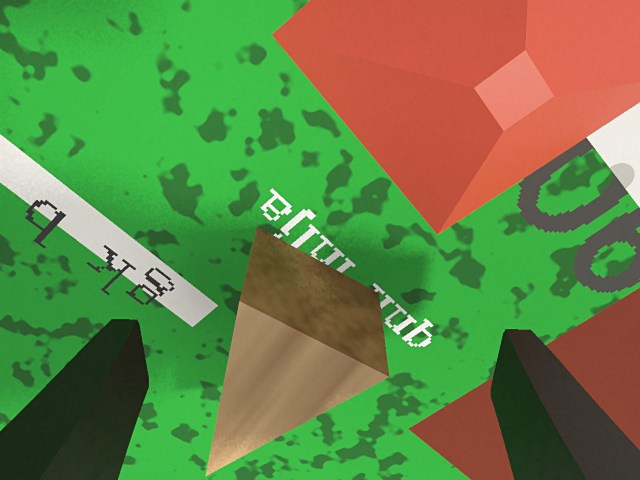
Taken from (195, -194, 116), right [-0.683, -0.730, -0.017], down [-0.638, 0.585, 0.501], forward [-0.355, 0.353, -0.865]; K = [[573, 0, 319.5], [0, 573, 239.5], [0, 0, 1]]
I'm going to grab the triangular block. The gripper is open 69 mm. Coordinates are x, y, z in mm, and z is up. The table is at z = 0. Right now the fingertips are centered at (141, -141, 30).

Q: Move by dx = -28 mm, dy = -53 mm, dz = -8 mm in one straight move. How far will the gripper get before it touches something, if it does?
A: About 18 mm

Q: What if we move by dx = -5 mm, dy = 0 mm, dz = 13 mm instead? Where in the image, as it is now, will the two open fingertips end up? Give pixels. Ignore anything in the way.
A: (147, 419) and (533, 429)

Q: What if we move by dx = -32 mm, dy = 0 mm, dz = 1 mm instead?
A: (261, 440) and (584, 448)

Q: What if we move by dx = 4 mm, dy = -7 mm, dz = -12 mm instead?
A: (167, 286) and (498, 294)
